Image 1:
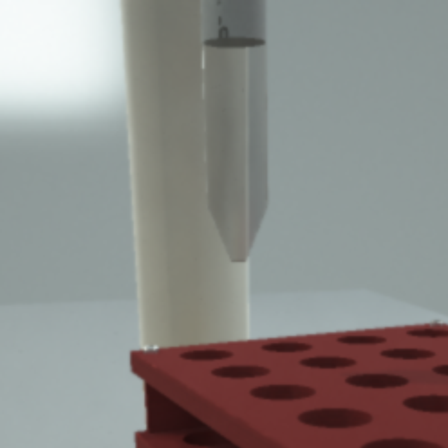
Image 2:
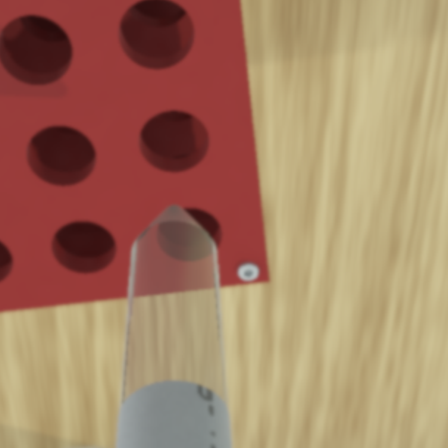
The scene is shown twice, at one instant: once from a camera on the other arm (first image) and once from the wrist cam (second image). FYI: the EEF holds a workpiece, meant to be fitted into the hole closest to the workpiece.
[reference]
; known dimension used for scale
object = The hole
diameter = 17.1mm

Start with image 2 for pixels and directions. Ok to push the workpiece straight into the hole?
Yes. It's lined up and straight, so slide it straight in.
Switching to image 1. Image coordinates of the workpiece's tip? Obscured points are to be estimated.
(238, 261)
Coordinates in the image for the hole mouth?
(240, 371)
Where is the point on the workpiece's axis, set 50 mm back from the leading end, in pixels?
(234, 63)
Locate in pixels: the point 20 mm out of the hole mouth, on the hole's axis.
(239, 300)
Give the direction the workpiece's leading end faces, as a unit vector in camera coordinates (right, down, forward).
[0.01, 0.96, 0.28]
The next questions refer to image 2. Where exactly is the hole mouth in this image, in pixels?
(174, 142)
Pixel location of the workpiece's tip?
(174, 213)
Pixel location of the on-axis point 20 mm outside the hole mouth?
(174, 185)
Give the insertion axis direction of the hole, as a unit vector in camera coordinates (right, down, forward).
[0.00, -0.50, 0.86]
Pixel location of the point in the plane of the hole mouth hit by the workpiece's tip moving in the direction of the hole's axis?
(173, 142)
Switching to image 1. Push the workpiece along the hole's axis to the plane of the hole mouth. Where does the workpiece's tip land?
(240, 371)
